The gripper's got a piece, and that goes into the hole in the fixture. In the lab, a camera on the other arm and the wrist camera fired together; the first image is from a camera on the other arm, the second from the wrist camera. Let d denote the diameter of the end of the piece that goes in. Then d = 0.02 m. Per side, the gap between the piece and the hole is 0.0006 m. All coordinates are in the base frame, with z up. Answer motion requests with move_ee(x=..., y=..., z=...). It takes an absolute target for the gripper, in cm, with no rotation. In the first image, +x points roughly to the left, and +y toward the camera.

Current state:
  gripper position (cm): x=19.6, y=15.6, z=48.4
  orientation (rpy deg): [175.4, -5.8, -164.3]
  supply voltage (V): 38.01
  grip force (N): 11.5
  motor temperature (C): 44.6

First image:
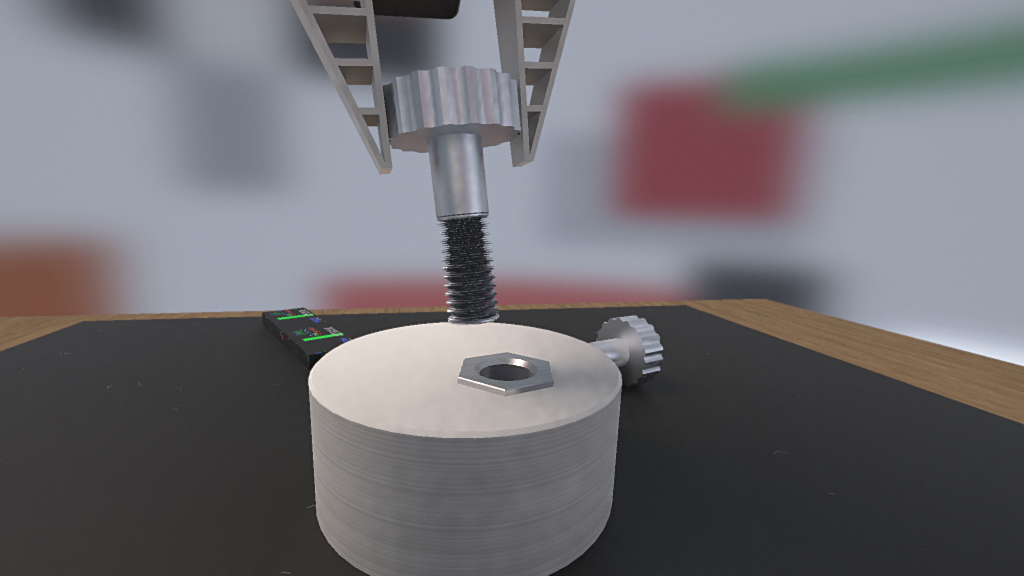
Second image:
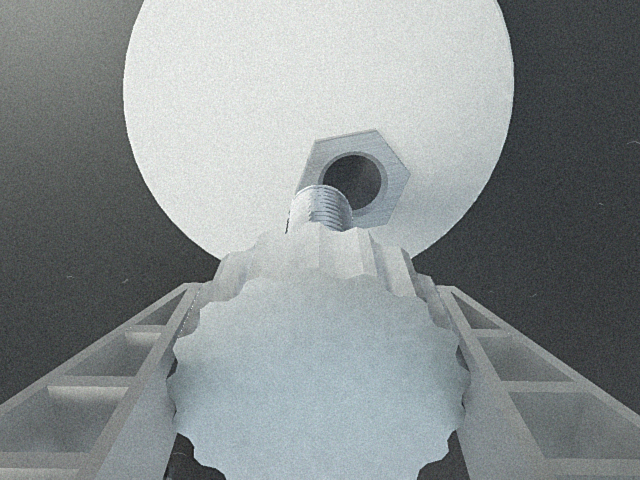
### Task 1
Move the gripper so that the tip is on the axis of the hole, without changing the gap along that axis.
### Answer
move_ee(x=18.3, y=15.2, z=48.4)
